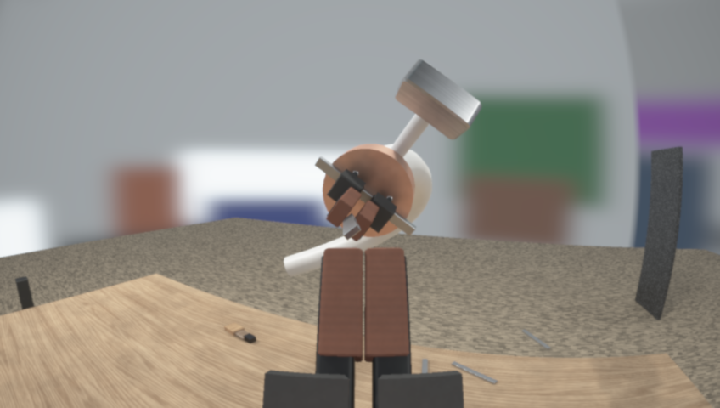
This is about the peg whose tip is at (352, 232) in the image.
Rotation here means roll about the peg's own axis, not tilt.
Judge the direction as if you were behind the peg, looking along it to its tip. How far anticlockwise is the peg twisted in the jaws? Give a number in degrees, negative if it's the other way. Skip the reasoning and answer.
16
